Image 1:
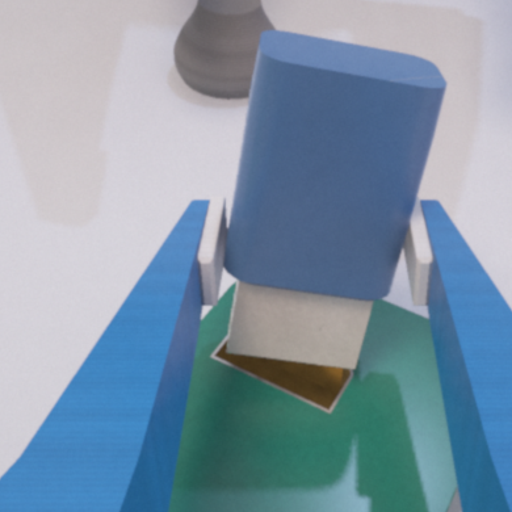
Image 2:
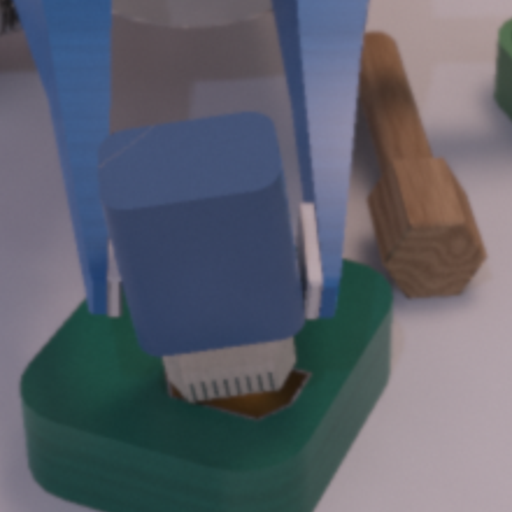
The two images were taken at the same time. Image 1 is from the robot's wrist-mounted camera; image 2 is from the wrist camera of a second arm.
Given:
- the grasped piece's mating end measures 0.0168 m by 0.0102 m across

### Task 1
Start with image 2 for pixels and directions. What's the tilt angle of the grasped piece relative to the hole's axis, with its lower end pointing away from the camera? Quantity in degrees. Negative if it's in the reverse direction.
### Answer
+14
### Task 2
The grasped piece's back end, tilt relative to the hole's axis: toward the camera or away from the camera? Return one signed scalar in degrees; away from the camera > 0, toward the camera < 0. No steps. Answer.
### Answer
-14
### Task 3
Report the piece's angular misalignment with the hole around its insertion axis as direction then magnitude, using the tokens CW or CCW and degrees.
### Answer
CCW 27
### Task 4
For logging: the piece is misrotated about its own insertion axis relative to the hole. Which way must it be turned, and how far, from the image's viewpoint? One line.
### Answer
clockwise 27 degrees
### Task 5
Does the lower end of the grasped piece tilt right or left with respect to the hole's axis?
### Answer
Right
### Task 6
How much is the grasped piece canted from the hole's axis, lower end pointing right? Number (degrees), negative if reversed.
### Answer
+6
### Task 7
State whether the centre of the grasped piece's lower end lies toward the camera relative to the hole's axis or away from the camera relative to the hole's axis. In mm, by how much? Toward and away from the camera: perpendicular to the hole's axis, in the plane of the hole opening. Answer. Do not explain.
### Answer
0.2 mm toward
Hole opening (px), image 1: (289, 354)
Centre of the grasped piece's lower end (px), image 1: (290, 338)
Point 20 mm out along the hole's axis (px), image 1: (298, 248)
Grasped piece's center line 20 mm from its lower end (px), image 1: (319, 207)
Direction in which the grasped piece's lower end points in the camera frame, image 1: [-0.19, 0.86, 0.46]
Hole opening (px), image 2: (231, 382)
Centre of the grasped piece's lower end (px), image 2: (231, 365)
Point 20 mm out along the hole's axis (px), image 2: (227, 257)
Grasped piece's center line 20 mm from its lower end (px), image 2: (210, 266)
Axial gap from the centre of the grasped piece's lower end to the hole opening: 3.1 mm
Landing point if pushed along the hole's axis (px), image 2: (232, 383)
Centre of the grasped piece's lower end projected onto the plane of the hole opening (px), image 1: (289, 353)
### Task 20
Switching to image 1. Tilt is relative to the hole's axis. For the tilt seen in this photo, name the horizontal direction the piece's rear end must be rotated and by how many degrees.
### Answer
Left, 6°
